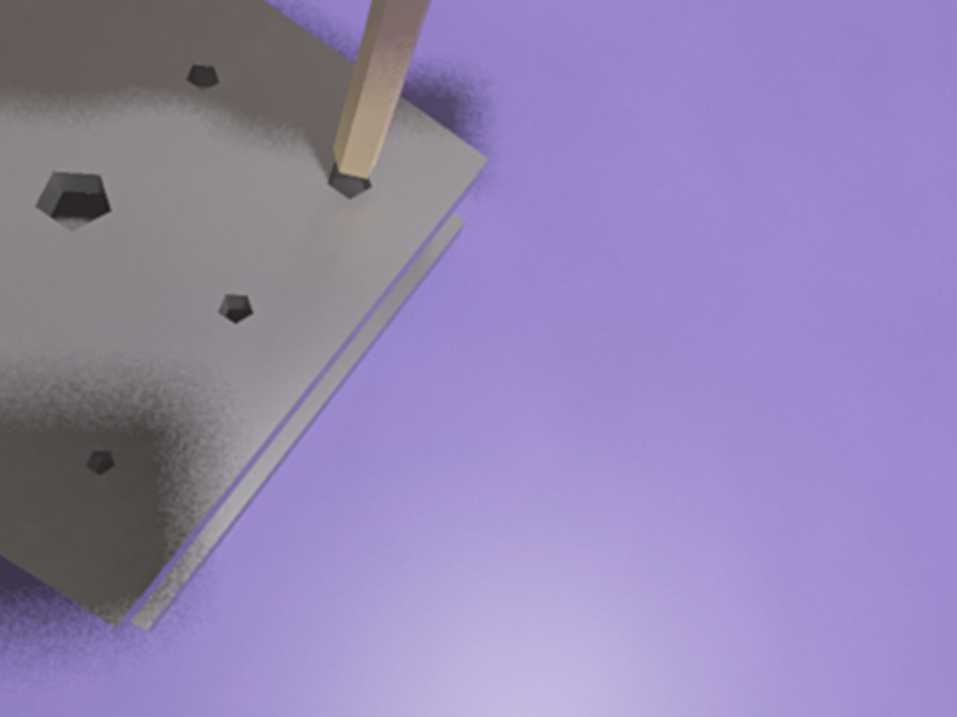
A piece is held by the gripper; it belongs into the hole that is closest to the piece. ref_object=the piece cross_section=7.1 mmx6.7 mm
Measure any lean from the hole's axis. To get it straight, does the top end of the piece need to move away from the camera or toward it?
Toward

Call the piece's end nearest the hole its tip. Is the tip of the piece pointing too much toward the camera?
Yes

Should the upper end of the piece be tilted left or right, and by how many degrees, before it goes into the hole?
Left, 6 degrees

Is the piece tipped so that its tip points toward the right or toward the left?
Its tip points toward the left.

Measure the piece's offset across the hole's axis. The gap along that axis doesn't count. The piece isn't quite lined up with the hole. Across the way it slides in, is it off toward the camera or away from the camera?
away
